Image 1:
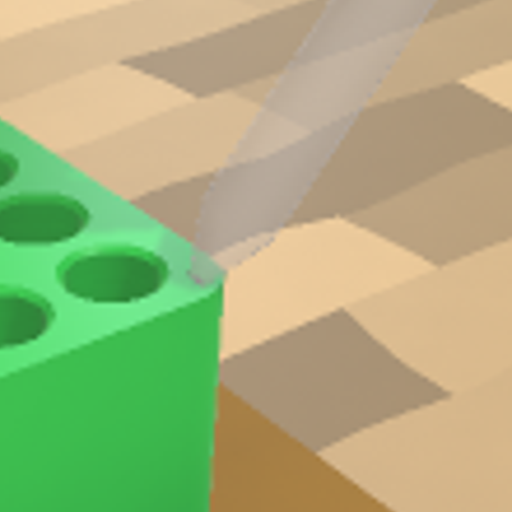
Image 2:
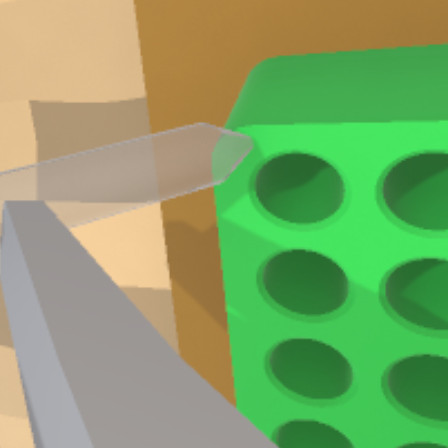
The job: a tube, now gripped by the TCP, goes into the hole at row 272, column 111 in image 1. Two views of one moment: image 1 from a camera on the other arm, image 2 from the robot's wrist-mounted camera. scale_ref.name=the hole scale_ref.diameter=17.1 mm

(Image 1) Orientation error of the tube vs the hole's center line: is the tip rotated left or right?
left
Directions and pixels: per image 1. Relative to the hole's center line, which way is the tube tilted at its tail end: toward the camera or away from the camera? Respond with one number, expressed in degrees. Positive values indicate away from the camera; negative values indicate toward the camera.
15
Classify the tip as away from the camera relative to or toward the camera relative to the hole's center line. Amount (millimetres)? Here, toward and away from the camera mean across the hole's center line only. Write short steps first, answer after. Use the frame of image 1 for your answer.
Image 1: tip at [197, 280], hole at [111, 272]
Image 2: tip at [246, 142], hole at [298, 191]
Let g be the gap along the axis, d the offset away from image 1's camera, and s the offset to the right in image 1
s ≈ 14.5 mm
In image 1 it looks -1.3 mm out along the axis: 0.86 g + 0.52 d - 0.02 s = -1.3
In image 2 it looks -8.4 mm out along the axis: 0.44 g + 0.81 d - 0.4 s = -8.4
Solving: g = 1.1 mm, d = -3.8 mm
Answer: 3.8 mm toward
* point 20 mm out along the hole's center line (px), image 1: [113, 167]
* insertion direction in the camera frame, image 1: [0.06, 0.79, 0.61]
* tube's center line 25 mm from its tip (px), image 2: [159, 166]
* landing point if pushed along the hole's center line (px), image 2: [247, 141]
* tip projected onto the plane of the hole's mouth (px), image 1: [196, 285]
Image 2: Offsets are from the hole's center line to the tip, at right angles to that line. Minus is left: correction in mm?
12.0 mm
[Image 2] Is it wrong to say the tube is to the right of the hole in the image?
Yes
